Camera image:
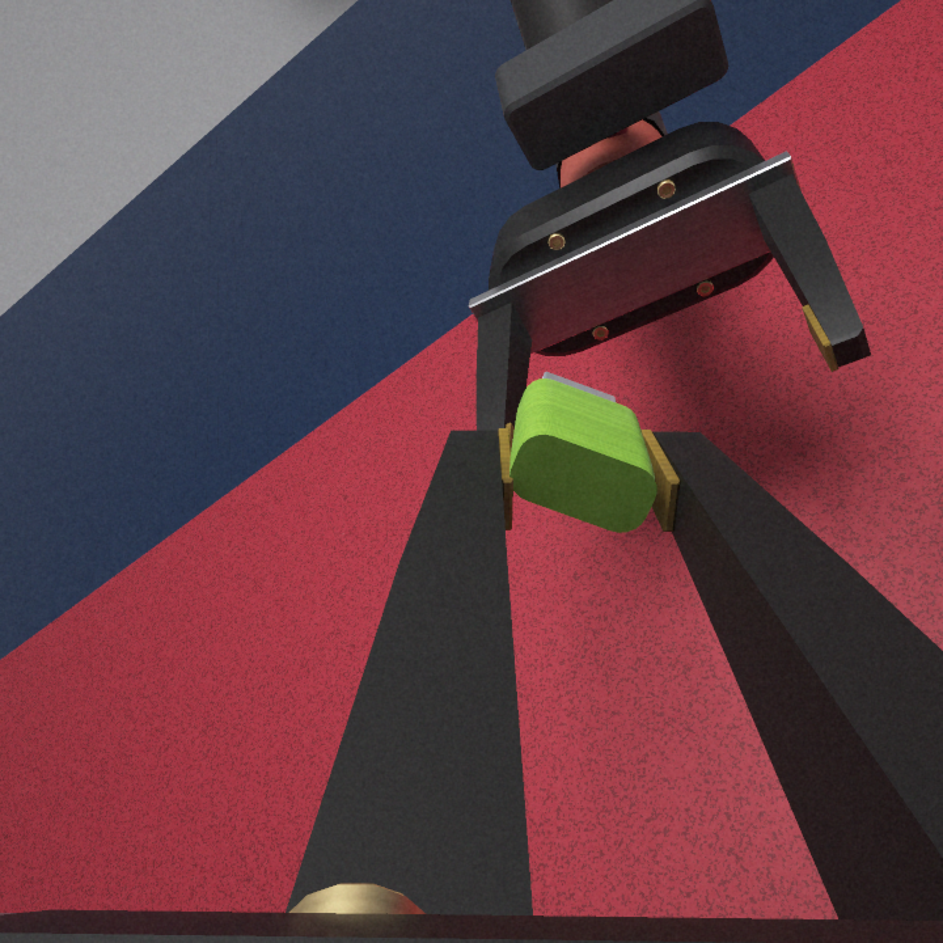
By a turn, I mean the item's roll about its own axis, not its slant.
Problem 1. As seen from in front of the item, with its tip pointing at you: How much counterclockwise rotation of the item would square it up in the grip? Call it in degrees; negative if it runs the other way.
-19
